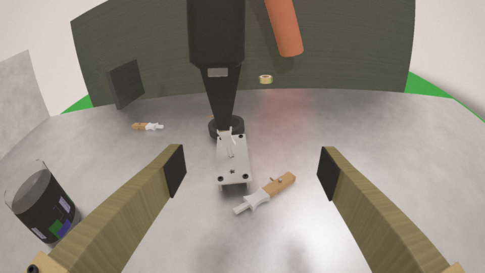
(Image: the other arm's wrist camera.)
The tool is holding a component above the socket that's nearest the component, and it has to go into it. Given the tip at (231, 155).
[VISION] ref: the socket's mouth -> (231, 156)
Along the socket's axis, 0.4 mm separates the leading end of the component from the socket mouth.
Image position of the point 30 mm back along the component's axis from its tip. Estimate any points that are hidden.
(224, 131)
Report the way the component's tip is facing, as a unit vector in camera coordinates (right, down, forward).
[0.17, 0.82, 0.55]
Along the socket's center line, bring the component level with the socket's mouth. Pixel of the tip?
(231, 156)
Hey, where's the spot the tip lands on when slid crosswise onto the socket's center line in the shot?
(231, 155)
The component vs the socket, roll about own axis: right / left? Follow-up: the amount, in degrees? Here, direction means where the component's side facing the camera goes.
Hard to tell from this view: somewhere between 28° left and 35° right. A closer look or another angle would help.
